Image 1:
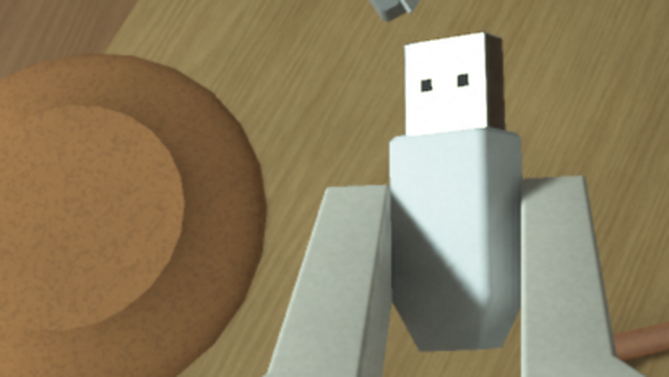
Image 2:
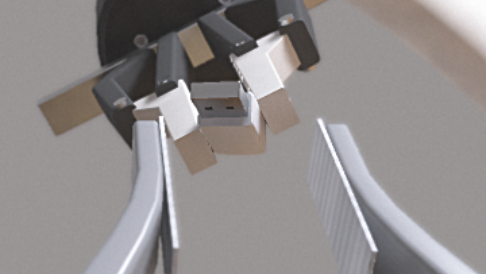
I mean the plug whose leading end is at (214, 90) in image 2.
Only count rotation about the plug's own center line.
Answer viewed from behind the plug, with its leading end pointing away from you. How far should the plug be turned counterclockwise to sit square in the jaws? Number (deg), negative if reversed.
-27
